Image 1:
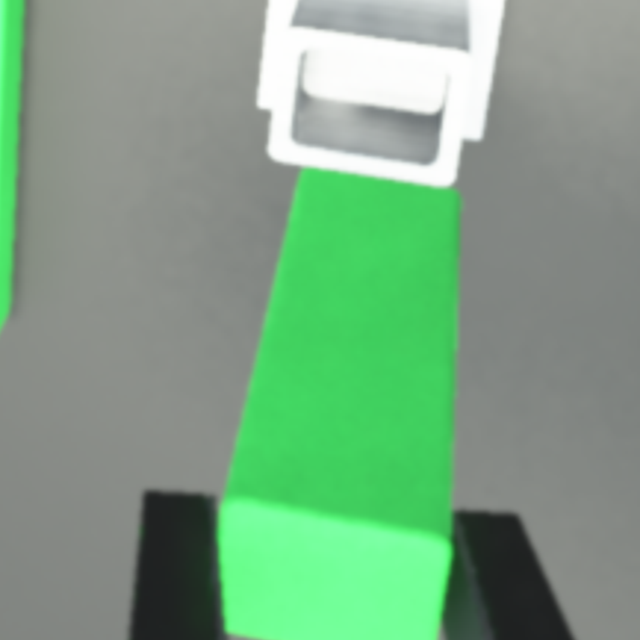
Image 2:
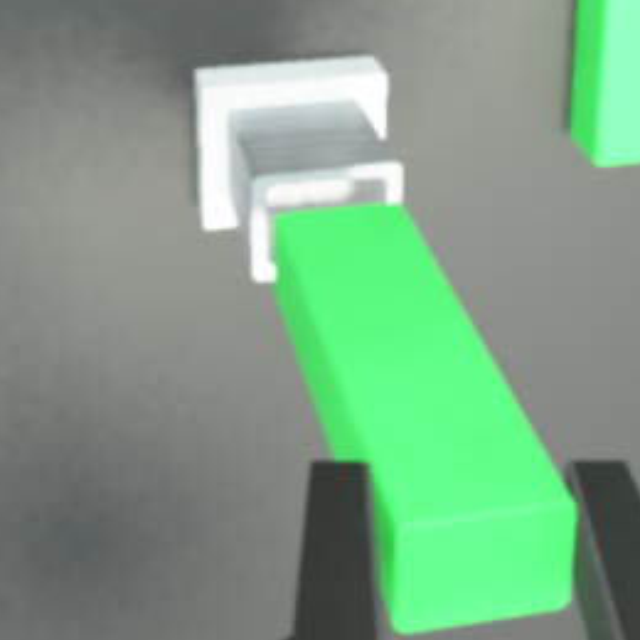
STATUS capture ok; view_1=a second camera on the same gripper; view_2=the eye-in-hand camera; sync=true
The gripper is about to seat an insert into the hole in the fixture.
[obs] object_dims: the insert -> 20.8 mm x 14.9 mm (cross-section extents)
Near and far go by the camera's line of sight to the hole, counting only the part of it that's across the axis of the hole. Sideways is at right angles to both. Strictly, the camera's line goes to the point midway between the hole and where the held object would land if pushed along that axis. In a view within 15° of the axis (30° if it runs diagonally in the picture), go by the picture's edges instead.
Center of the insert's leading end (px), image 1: x=374, y=227
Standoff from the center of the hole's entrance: 21.6 mm
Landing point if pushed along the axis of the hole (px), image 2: x=309, y=185
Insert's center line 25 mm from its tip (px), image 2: x=379, y=337
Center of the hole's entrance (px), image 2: x=327, y=221
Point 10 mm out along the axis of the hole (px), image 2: x=340, y=250
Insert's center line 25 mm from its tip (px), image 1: x=361, y=325
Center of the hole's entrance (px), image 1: x=368, y=107
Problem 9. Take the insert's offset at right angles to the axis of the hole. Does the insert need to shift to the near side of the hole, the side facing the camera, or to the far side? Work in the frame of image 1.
near
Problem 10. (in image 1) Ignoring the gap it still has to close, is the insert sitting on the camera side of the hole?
No
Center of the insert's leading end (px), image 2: x=338, y=248
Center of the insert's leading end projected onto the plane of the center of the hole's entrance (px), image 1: x=383, y=157
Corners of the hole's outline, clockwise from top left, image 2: x=266, y=188, x=387, y=176, x=385, y=254, x=267, y=266
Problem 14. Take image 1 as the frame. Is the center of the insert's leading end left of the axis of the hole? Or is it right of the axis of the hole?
Right
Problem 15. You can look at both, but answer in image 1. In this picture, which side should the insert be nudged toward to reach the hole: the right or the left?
It should be nudged toward the left.
